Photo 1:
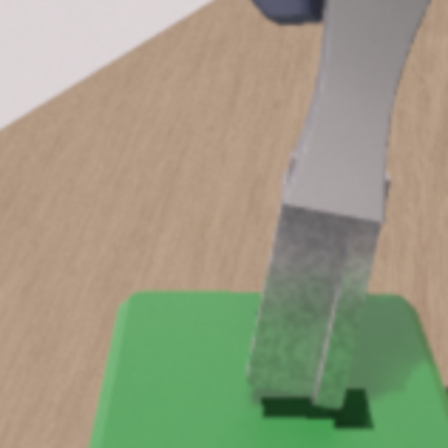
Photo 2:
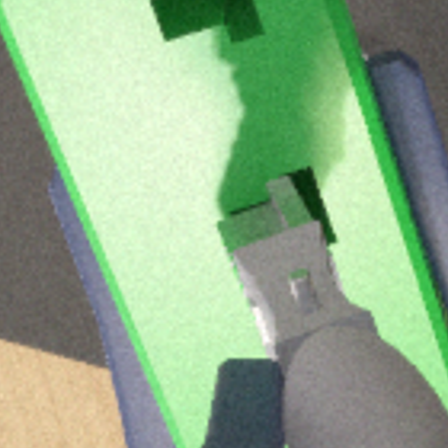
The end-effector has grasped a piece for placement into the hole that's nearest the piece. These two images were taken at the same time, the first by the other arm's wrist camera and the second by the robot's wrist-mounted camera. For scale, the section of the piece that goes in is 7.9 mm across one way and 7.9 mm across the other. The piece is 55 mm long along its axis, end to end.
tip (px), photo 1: (292, 387)
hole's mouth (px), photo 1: (315, 408)
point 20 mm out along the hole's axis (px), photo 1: (323, 174)
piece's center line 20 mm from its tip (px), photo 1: (340, 153)
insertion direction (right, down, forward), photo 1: [0.00, 0.95, 0.33]
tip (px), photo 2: (259, 223)
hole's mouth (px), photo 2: (280, 218)
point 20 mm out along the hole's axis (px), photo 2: (294, 333)
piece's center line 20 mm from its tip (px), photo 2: (304, 313)
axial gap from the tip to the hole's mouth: 1 mm
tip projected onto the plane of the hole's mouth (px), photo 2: (258, 215)
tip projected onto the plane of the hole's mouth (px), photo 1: (291, 403)
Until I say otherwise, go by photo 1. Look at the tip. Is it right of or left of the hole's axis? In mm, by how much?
left, 2 mm
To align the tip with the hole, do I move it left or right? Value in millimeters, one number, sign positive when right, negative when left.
2
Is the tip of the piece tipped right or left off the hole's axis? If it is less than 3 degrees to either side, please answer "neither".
left
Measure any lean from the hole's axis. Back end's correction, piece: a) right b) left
b
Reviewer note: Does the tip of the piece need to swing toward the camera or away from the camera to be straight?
The tip needs to swing 4.6° away from the camera.
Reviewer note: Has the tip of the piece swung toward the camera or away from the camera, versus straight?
The tip has swung 4.6° toward the camera.
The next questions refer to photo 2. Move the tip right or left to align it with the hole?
right
